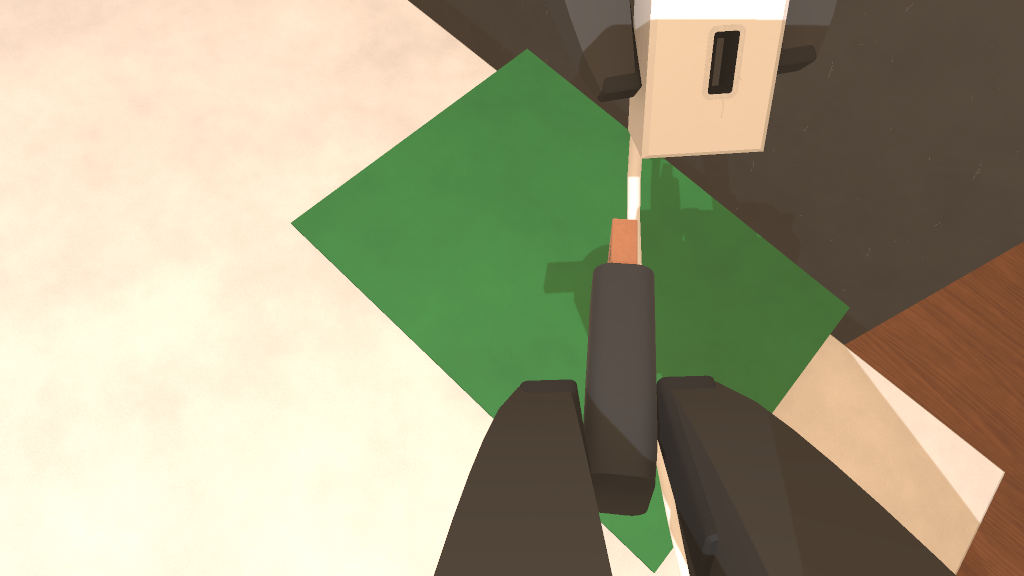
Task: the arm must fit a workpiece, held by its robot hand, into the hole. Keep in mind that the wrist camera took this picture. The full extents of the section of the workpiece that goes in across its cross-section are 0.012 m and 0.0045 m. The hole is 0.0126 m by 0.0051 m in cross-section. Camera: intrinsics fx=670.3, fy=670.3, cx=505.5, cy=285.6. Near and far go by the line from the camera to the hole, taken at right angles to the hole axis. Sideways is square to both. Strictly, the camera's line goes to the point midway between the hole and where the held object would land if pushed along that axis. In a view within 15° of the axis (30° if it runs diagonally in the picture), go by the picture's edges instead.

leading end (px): (622, 240)
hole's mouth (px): (723, 63)
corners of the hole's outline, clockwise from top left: (714, 31), (740, 30), (731, 93), (707, 94)
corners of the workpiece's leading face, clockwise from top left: (612, 217), (637, 218), (630, 262), (607, 261)
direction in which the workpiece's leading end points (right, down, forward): [0.12, -0.77, 0.62]
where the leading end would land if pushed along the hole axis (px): (600, 176)
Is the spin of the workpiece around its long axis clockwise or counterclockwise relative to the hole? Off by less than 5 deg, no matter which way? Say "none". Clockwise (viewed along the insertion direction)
none
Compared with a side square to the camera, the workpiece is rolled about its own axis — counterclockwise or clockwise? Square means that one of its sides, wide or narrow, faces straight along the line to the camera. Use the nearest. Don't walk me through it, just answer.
clockwise
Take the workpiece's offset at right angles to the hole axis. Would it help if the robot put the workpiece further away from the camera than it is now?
No
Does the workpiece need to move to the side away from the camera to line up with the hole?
No
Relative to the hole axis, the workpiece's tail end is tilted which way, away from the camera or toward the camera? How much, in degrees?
away, 9 deg
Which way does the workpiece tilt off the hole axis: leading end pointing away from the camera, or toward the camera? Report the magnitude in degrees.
toward, 9 deg
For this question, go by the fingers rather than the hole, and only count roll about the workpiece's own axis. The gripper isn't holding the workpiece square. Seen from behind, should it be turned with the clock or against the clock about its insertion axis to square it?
It should be turned with the clock.
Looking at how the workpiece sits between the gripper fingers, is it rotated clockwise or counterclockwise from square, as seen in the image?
Counterclockwise
